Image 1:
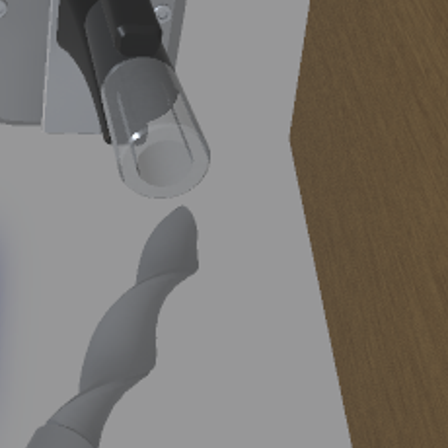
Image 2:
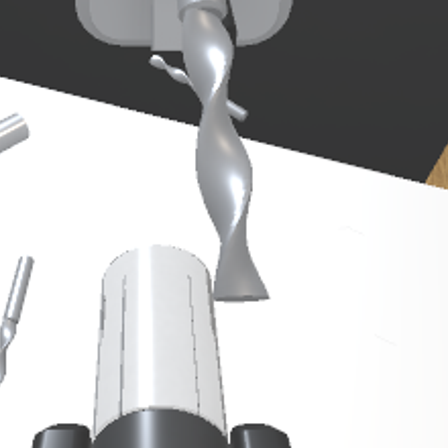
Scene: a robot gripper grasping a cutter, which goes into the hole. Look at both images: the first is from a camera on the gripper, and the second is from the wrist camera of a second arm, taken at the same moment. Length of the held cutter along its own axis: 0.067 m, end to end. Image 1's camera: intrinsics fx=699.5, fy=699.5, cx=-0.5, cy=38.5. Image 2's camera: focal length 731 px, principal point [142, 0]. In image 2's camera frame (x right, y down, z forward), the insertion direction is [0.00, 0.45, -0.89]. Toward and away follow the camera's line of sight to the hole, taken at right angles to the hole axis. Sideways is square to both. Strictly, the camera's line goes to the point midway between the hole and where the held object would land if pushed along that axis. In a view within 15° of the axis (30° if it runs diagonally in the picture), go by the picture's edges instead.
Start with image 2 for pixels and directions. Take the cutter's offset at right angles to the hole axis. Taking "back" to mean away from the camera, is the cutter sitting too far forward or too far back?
too far back
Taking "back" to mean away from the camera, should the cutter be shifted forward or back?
forward
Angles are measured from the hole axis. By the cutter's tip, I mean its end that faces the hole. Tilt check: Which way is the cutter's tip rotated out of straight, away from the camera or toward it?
The tip is rotated 29° away from the camera.
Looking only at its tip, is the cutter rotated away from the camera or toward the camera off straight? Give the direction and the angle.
Away from the camera, 29°
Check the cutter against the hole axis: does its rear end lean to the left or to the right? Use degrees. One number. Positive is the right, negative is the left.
-1
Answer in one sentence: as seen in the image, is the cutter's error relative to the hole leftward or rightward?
Its error is rightward.
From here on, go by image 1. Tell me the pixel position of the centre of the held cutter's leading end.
[185, 228]
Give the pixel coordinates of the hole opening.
[164, 163]
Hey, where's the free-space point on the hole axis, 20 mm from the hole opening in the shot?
[205, 284]
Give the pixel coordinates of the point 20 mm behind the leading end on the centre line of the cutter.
[134, 328]
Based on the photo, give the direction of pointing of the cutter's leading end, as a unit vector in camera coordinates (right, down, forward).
[0.49, -0.31, 0.82]
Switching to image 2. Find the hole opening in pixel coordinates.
[156, 282]
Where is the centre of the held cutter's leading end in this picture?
[241, 298]
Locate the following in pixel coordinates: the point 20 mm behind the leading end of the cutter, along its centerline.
[218, 129]
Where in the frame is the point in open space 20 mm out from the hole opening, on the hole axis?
[154, 159]
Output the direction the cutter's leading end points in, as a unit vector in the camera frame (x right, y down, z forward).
[0.07, 0.83, -0.56]
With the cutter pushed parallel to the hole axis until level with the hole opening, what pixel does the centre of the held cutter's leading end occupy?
[242, 307]
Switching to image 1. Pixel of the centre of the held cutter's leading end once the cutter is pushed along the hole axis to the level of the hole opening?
[183, 223]
